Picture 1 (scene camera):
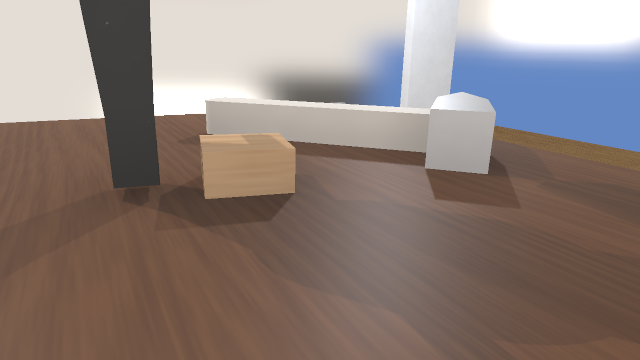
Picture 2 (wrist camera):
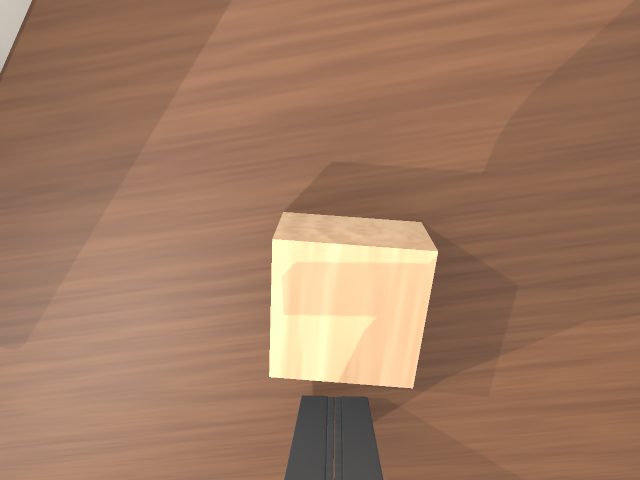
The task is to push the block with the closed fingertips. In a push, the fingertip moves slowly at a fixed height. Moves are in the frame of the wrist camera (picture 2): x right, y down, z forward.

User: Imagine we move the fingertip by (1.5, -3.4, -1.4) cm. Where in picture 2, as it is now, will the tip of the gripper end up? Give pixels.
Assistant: (391, 318)

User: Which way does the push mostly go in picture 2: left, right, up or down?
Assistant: up

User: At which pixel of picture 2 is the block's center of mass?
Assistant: (346, 298)

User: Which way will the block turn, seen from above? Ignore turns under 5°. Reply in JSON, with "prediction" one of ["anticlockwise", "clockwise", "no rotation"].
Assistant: {"prediction": "anticlockwise"}

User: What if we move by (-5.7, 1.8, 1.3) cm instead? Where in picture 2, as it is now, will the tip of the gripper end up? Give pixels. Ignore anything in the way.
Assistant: (166, 455)
